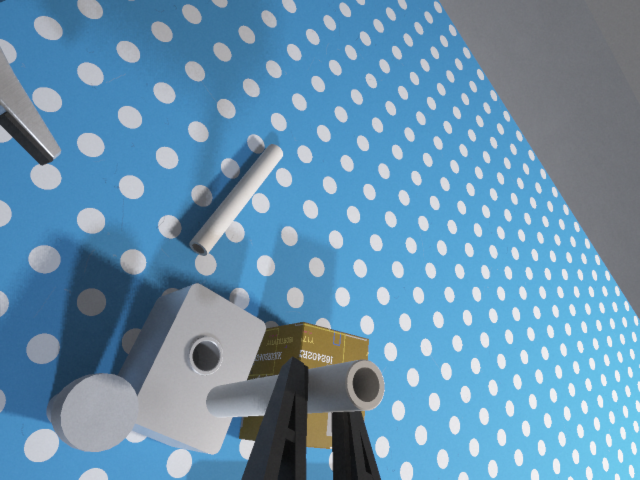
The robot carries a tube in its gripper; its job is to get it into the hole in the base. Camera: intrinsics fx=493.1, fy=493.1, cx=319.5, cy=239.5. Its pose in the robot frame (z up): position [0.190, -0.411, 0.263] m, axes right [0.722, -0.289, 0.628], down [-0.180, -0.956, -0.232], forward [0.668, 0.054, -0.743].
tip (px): (220, 401)
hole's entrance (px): (206, 355)
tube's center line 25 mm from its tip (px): (247, 398)
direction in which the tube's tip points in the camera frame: [-0.54, 0.30, 0.79]
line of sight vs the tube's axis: 22°
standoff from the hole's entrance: 34.5 mm
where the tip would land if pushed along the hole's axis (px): (183, 400)
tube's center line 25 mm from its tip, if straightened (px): (254, 402)
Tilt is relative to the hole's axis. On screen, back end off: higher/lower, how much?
Higher, 3°
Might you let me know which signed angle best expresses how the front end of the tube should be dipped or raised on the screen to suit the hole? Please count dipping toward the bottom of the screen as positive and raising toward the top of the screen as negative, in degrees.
-3°
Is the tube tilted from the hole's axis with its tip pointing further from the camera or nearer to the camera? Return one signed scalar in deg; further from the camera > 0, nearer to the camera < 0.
6
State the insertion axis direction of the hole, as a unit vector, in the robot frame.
[0.00, 0.00, -1.00]
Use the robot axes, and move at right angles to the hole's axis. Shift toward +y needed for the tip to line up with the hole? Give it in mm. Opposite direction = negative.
15.0
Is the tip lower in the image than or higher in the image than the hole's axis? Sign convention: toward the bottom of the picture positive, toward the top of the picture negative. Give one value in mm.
19.3
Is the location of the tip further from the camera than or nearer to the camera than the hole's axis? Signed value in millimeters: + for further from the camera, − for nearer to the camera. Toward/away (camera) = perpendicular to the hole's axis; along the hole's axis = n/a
-11.0
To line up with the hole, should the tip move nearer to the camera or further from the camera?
further
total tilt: 7°
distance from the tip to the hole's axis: 22.2 mm
